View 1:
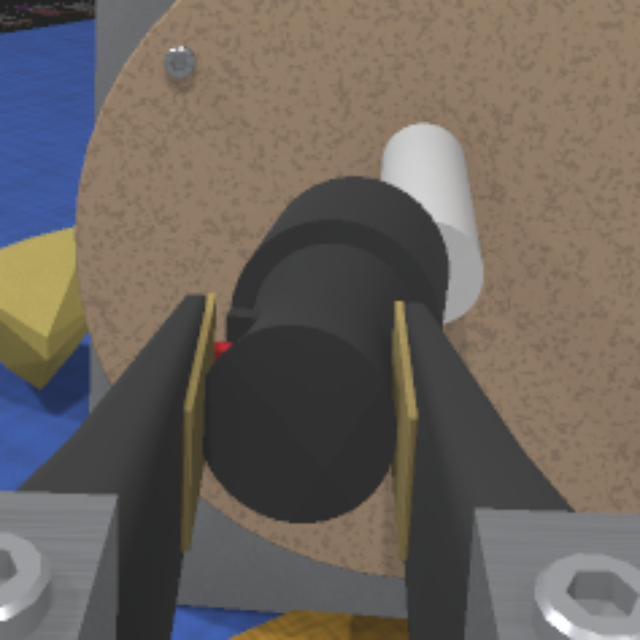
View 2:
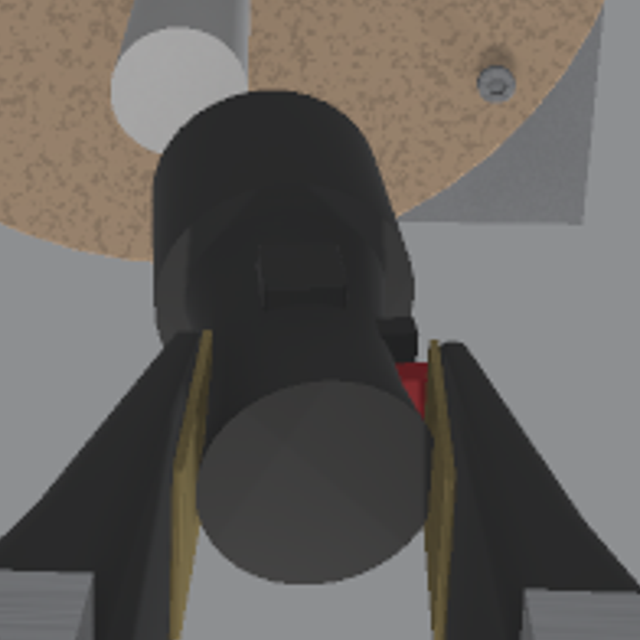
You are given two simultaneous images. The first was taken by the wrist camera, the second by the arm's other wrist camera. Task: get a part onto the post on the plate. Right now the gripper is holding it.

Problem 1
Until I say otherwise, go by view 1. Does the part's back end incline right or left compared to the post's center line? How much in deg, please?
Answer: 5° left
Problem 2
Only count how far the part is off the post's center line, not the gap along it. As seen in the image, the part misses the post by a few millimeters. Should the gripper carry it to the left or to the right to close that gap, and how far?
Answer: To the right, 9.3 mm
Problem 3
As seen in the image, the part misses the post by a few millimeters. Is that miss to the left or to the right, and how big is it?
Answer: To the left, 9.3 mm
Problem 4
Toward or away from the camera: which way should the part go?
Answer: Away from the camera
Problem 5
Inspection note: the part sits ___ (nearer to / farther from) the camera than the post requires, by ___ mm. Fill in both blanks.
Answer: Nearer to, 5.8 mm
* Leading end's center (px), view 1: (356, 267)
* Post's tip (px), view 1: (428, 273)
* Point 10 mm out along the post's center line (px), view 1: (430, 304)
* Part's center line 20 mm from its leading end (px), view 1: (334, 325)
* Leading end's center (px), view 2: (266, 192)
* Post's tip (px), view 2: (179, 92)
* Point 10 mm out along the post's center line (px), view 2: (174, 127)
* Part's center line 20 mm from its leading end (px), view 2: (286, 301)
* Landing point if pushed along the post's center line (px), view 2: (265, 142)
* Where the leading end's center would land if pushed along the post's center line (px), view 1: (360, 229)
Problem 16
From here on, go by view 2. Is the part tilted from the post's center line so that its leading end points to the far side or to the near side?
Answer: Near side
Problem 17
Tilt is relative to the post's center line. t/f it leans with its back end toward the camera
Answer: false
